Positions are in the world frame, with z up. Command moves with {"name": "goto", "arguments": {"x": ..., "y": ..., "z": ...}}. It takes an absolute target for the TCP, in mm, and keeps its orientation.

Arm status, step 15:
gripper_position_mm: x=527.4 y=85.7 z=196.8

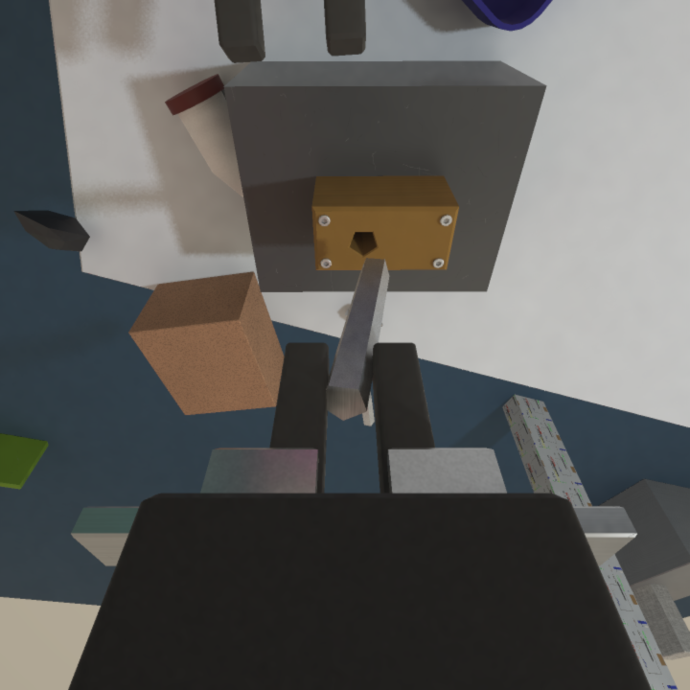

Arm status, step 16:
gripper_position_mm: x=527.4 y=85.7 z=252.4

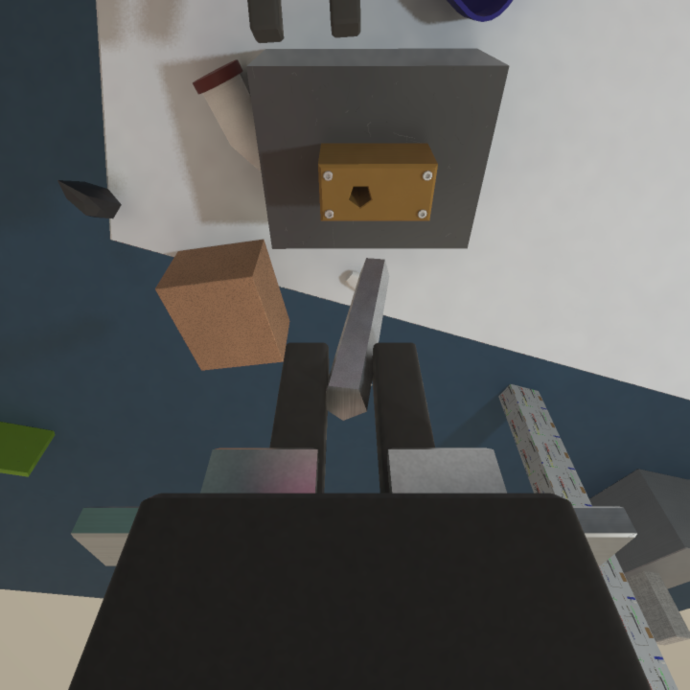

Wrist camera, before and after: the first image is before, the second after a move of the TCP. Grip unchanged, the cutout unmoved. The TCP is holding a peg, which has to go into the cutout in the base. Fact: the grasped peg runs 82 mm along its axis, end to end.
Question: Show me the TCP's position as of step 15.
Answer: x=527.4 y=85.7 z=196.8
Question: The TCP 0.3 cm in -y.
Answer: {"name": "goto", "arguments": {"x": 527.4, "y": 82.7, "z": 252.4}}
